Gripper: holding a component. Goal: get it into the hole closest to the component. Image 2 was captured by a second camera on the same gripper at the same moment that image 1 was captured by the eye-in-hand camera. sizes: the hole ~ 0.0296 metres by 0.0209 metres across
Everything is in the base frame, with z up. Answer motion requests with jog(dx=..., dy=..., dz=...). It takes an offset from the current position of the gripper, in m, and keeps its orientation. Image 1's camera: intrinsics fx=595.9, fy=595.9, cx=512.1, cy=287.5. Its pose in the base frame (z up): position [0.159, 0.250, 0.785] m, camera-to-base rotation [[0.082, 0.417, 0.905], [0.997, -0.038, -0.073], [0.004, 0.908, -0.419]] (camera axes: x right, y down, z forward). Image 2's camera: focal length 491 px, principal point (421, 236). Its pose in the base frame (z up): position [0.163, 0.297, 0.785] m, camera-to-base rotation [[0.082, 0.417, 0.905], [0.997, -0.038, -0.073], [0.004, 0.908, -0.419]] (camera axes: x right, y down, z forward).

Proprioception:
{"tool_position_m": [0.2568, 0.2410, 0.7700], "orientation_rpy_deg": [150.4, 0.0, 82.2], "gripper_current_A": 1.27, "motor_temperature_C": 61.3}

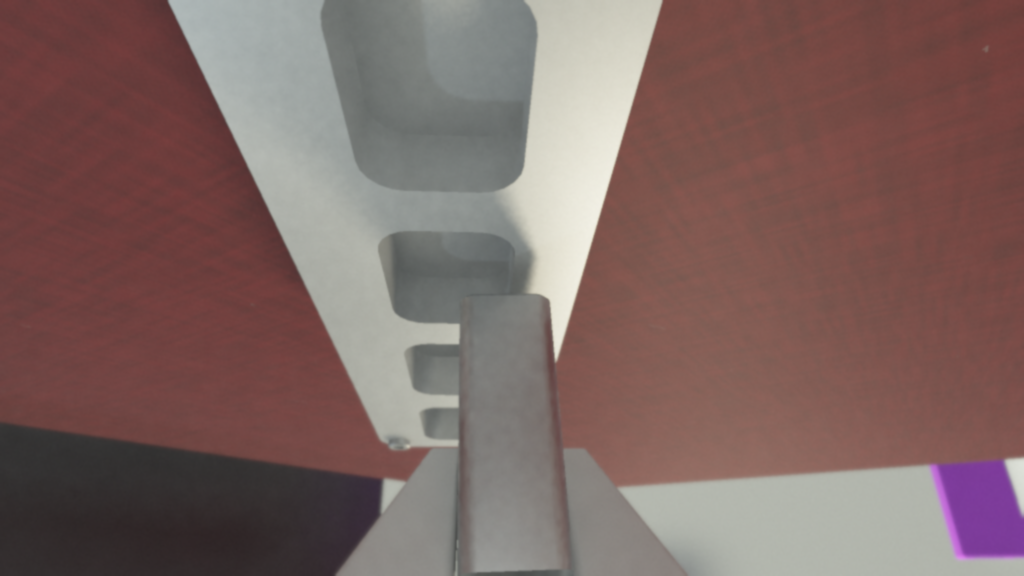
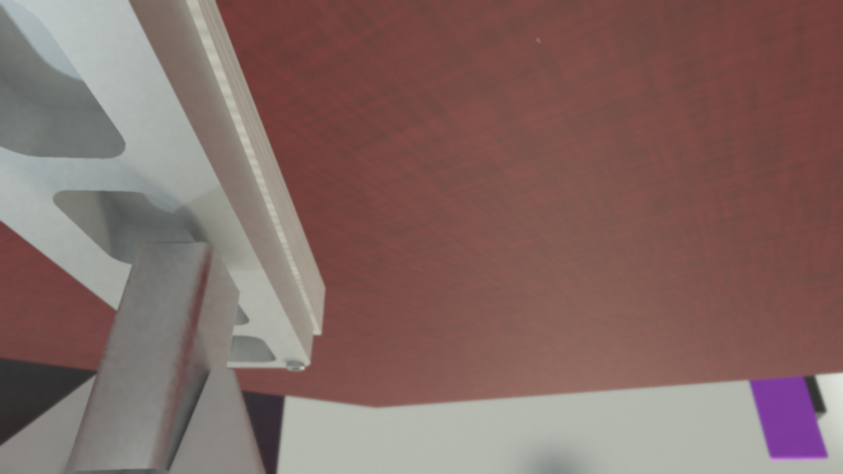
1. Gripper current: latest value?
1.27 A

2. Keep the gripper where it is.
jog(dx=0.0000, dy=0.0000, dz=0.0000)
